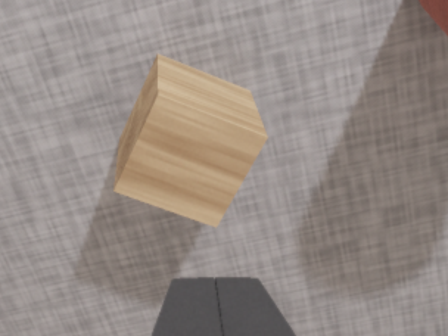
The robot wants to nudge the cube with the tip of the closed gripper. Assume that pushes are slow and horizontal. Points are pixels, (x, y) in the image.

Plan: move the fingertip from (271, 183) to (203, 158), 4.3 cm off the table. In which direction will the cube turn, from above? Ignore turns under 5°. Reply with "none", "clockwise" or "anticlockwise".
none

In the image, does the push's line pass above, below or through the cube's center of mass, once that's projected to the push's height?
Through it

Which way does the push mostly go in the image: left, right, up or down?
left
